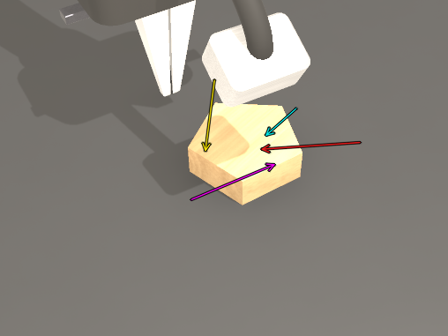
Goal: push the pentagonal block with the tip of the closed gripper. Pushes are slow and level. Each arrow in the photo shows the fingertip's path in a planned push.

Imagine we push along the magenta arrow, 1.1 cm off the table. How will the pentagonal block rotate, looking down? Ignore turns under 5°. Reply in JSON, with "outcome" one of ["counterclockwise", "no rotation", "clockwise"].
{"outcome": "counterclockwise"}
